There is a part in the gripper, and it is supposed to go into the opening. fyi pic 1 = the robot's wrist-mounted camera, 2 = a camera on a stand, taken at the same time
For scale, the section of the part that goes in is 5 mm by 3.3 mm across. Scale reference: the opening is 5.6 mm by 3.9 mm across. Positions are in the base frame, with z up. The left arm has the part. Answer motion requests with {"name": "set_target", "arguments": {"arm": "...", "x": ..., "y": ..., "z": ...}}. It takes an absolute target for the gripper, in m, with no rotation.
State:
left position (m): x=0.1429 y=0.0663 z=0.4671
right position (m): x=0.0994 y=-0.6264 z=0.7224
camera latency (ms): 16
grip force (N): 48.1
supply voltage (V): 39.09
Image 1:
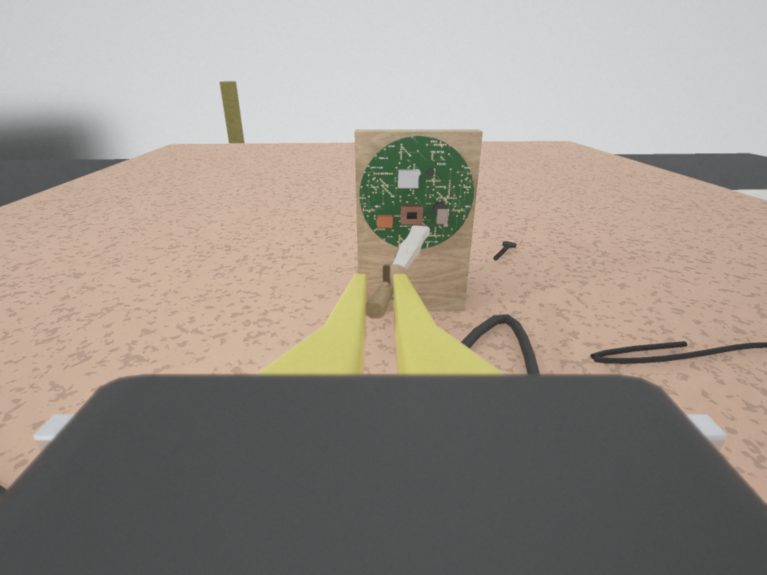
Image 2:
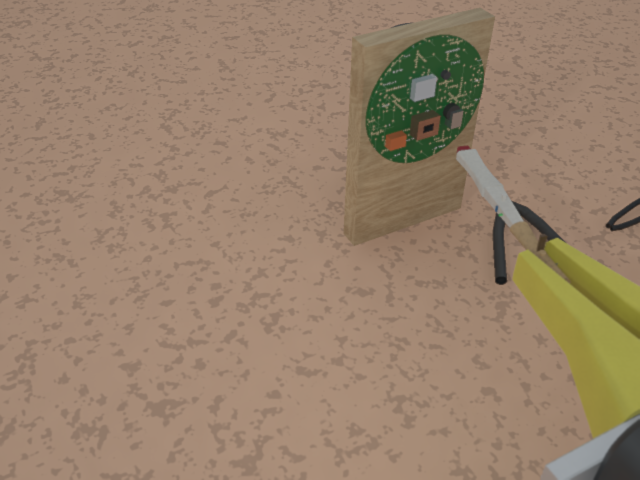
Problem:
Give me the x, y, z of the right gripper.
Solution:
x=0.0994 y=-0.6264 z=0.7224

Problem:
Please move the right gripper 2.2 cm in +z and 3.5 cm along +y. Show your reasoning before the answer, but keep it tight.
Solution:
Now at x=0.0994 y=-0.6264 z=0.7224
Move by x=0.0000 y=0.0350 z=0.0220
x: 0.0994 + 0.0000 = 0.0994
y: -0.6264 + 0.0350 = -0.5914
z: 0.7224 + 0.0220 = 0.7444
Answer: {"name": "set_target", "arguments": {"arm": "right", "x": 0.0994, "y": -0.5914, "z": 0.7444}}
